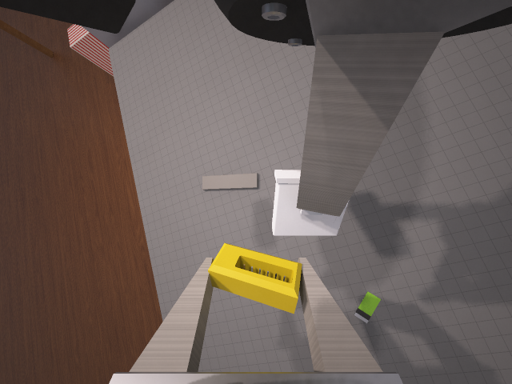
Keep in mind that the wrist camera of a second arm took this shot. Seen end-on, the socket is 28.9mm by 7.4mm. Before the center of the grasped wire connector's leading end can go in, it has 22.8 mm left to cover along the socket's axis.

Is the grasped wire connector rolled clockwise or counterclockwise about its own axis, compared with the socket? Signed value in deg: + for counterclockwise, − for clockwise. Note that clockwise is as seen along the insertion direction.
19
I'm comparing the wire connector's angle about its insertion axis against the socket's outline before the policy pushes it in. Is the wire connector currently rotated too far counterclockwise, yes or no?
Yes.
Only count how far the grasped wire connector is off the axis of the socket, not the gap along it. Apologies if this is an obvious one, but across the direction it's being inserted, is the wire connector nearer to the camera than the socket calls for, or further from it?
further
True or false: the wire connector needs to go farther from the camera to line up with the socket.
False
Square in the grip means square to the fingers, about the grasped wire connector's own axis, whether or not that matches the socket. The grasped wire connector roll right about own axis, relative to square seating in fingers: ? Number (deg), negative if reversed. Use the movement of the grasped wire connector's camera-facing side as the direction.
19
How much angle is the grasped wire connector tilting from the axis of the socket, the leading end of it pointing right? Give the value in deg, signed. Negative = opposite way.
0
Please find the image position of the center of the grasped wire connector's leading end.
(303, 230)
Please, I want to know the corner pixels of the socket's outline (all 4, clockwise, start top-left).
(239, 255), (294, 270), (292, 283), (234, 266)
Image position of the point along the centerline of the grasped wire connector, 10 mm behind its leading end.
(307, 213)
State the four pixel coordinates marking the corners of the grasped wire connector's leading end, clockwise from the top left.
(271, 225), (331, 225), (337, 236), (273, 236)
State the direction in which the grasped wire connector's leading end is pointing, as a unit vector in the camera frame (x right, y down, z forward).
[-0.02, 0.85, 0.52]
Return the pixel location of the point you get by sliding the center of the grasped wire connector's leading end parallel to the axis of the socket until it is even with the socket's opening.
(296, 263)
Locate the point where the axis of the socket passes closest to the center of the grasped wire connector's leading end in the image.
(266, 235)
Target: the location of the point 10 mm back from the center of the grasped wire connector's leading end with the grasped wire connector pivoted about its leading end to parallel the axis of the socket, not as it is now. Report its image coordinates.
(307, 213)
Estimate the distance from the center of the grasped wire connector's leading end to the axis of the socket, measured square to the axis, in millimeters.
17.2
